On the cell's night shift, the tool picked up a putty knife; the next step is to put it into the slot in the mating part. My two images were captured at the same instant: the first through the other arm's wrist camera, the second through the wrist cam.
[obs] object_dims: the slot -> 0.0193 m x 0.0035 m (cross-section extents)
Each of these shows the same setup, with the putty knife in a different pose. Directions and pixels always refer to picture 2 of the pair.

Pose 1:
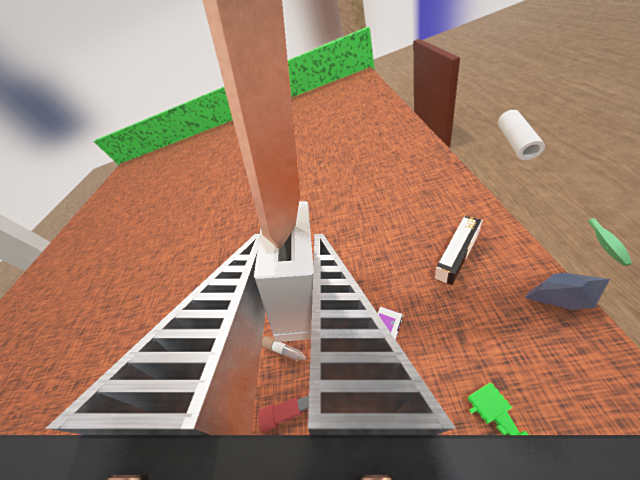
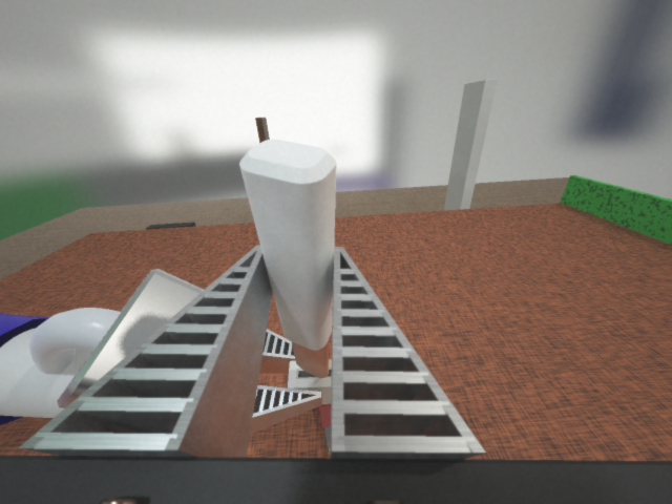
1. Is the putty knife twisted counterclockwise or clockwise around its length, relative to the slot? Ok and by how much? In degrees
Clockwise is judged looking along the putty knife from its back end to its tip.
24° clockwise

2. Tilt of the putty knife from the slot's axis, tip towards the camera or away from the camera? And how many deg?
1° towards

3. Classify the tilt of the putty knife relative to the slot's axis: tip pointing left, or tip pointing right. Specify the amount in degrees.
1° left

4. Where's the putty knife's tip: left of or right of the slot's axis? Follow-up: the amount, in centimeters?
0.17 cm left

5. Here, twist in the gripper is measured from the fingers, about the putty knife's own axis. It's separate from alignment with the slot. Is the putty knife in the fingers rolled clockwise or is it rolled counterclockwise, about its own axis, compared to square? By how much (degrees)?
21° clockwise

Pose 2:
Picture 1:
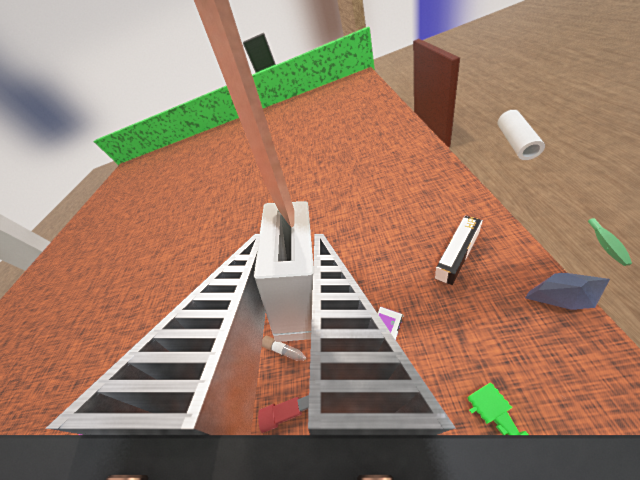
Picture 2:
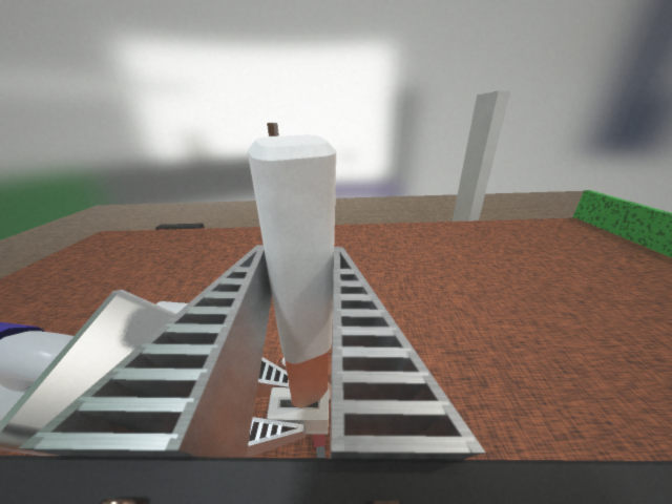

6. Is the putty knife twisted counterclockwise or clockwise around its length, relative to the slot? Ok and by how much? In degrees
24° counterclockwise

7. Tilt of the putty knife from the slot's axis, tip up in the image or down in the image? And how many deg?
10° down

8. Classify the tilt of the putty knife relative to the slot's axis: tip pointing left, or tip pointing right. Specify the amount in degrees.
0°

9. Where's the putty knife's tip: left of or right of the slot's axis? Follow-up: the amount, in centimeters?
0.58 cm right

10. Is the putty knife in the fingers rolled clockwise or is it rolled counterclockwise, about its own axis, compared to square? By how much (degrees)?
24° counterclockwise

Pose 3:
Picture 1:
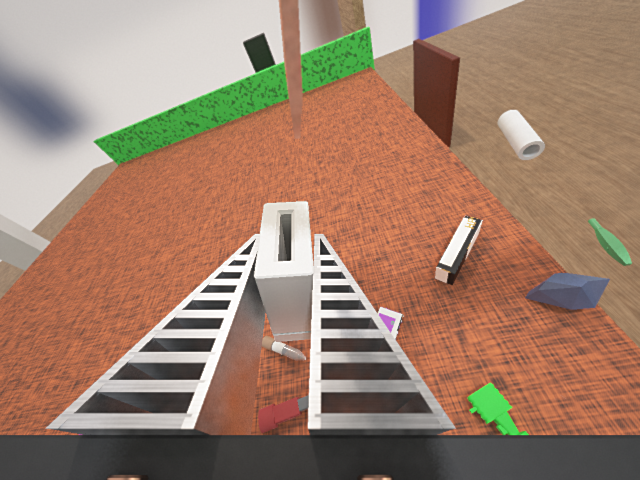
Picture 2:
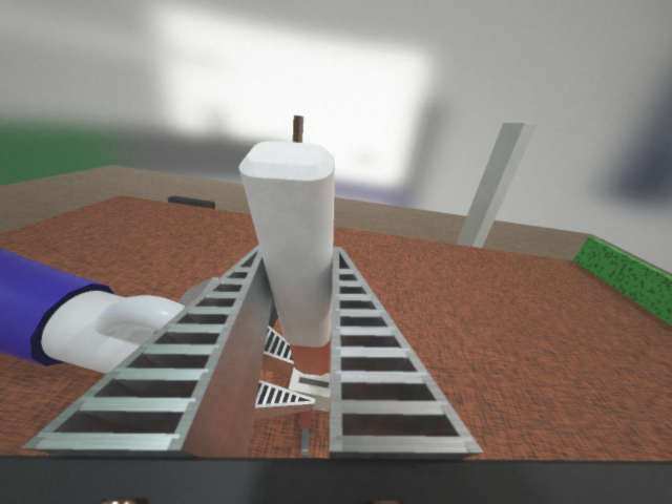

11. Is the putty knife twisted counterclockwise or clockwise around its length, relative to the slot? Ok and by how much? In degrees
3° counterclockwise

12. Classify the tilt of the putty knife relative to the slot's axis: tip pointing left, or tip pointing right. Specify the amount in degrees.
7° right

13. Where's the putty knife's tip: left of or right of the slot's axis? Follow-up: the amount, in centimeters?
0.18 cm left

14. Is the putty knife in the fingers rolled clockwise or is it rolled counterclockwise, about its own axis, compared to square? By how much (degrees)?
4° clockwise

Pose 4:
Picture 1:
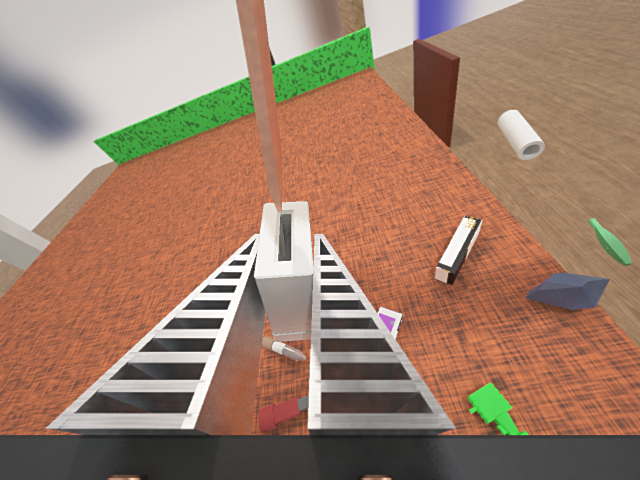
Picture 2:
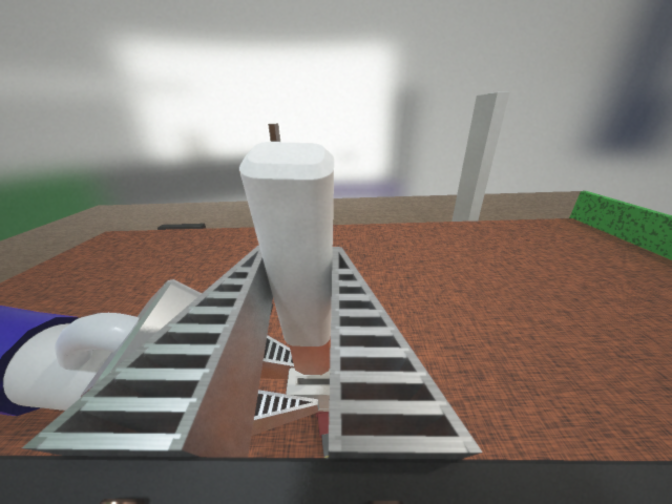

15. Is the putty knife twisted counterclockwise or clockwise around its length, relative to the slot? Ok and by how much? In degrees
0°

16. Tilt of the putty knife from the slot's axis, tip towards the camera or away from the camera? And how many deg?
0°

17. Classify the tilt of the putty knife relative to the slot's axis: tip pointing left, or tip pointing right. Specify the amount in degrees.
0°

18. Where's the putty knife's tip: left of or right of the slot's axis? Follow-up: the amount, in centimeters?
0.00 cm

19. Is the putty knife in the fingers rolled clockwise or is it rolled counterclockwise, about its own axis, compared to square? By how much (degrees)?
0°

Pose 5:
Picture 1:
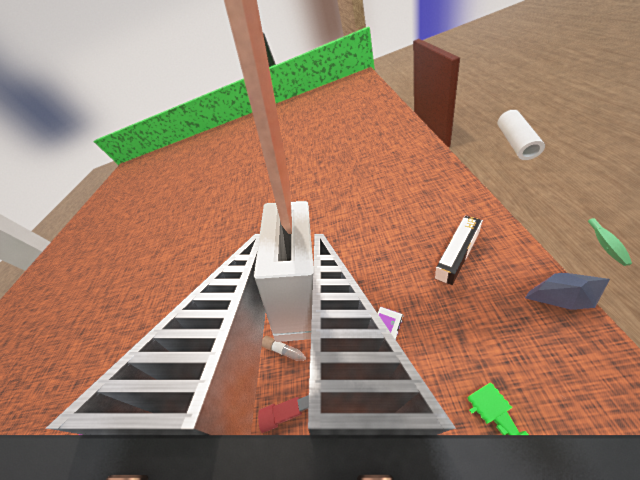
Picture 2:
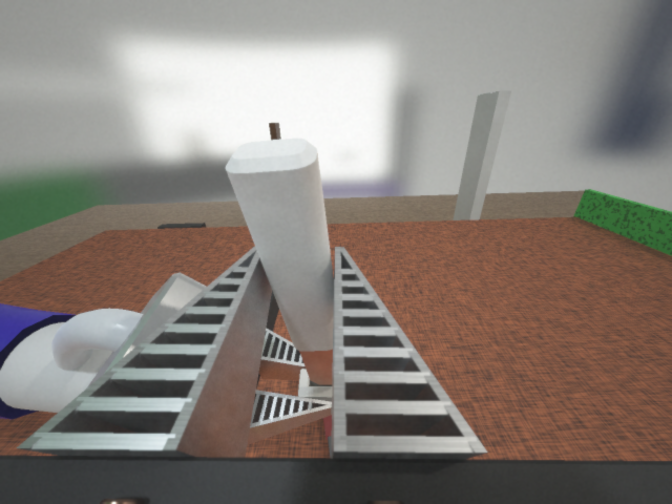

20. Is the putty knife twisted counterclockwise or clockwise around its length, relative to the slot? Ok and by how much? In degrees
1° counterclockwise

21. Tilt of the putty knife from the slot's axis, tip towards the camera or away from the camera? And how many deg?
3° towards

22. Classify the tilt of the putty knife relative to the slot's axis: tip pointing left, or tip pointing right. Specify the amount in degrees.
6° right

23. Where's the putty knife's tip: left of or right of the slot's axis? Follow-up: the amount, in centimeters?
0.12 cm right

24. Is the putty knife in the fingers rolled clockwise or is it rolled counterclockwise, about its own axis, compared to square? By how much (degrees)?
0°

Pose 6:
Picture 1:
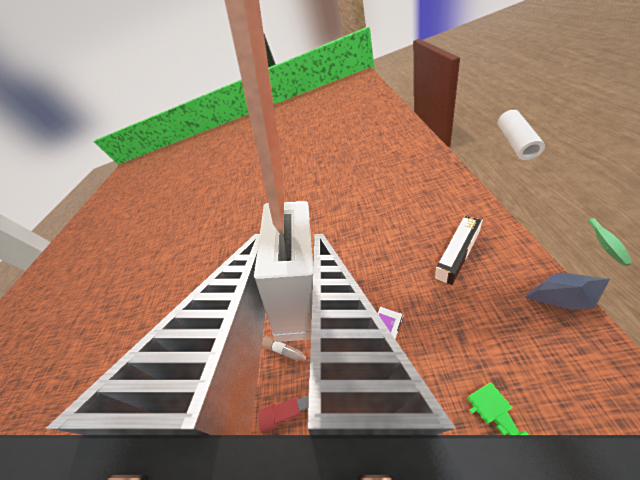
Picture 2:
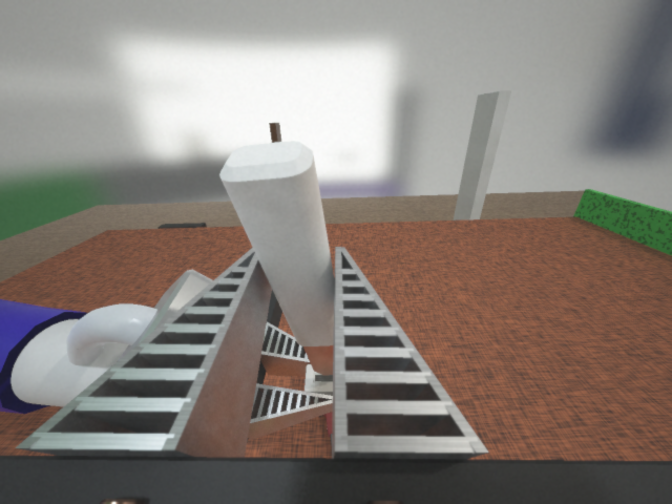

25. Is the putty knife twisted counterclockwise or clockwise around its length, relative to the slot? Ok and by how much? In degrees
0°

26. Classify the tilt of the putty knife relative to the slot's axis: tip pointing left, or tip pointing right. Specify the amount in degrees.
7° right

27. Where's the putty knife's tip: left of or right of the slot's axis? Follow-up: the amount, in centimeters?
0.00 cm

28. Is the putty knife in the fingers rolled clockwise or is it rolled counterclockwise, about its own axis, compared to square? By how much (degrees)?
0°
